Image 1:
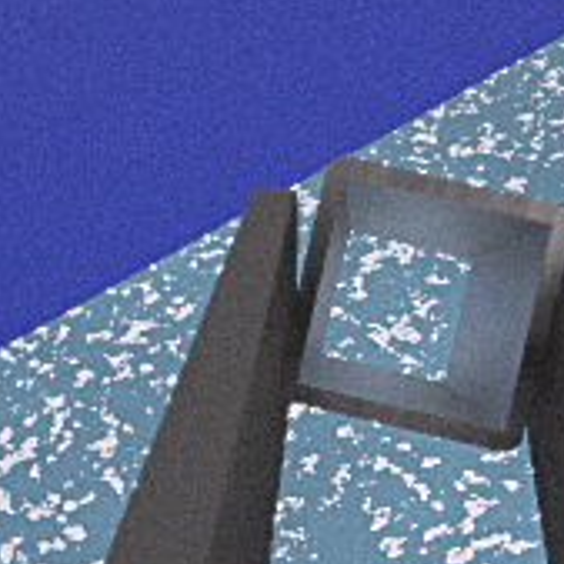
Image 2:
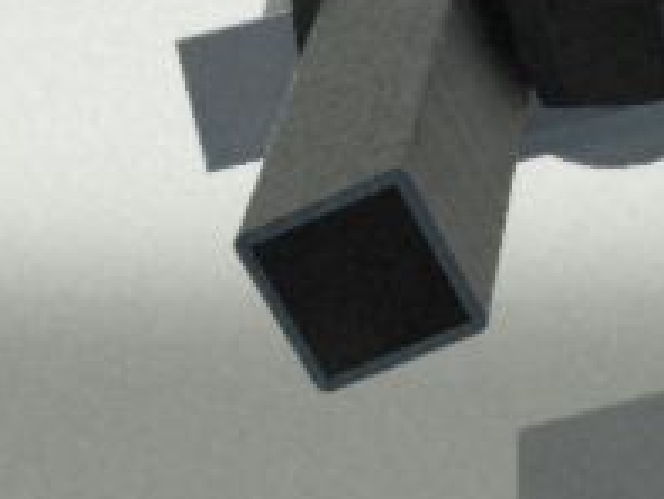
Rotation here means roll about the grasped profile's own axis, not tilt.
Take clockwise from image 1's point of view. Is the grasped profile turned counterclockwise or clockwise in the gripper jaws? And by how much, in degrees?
Clockwise, 10°
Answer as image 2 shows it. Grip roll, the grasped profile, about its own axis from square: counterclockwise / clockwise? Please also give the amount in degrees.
Counterclockwise, 10°
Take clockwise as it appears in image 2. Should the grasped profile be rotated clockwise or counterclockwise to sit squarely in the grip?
Clockwise
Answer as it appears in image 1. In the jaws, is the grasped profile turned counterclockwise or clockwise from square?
Clockwise
